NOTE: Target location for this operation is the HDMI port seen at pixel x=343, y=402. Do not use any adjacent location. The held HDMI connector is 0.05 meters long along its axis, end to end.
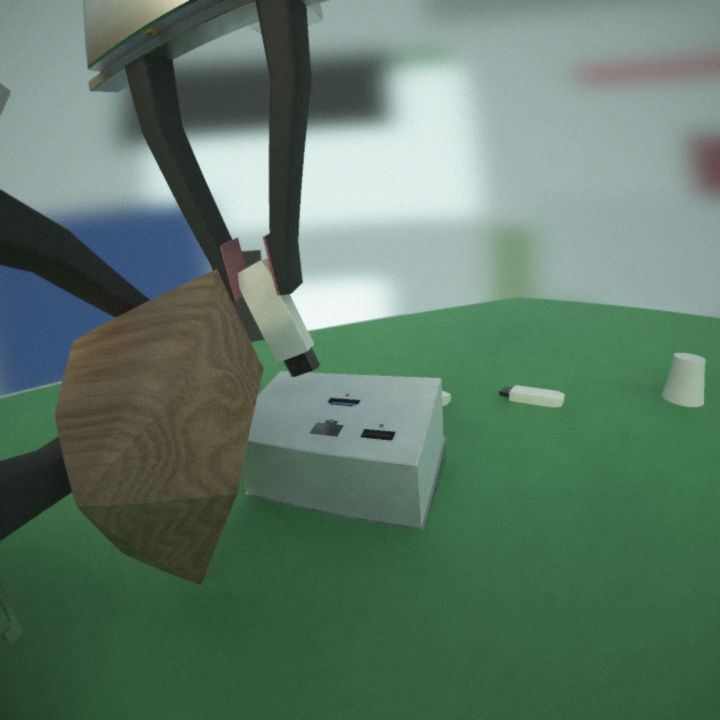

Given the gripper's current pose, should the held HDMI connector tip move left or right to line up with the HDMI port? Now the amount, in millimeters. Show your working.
Tip at [305, 372], HDMI port at [343, 402]
Gap along the axis ≈ 15.3 mm
Pushed straight in, it lands at [312, 401]
Its miss has a component of 29.3 px left
Scale that way ≈ 2.26 px/mm
Offset = 29.3 / 2.26 = 13.0 mm
Final answer: right, 13.0 mm
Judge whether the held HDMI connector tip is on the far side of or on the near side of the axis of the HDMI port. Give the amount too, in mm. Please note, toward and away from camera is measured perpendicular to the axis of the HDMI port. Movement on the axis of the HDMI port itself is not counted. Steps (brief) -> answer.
Tip at [305, 372], HDMI port at [343, 402]
Gap along the axis ≈ 15.3 mm
Pushed straight in, it lands at [312, 401]
Its miss has a component of 8.0 px to the far side
Scale that way ≈ 1.24 px/mm
Offset = 8.0 / 1.24 = 6.5 mm
Final answer: far side, 6.5 mm
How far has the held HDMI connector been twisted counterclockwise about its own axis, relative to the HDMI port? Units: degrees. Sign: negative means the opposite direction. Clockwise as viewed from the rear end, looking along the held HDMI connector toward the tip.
+8
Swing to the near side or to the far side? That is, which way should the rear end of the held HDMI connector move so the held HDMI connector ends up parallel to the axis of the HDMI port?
near side
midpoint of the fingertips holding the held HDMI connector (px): [263, 292]
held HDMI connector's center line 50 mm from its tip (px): [252, 266]
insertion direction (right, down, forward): [0.15, 0.87, 0.47]
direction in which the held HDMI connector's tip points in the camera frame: [0.41, 0.87, 0.28]
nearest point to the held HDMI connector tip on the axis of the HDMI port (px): [336, 372]
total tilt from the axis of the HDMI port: 18°
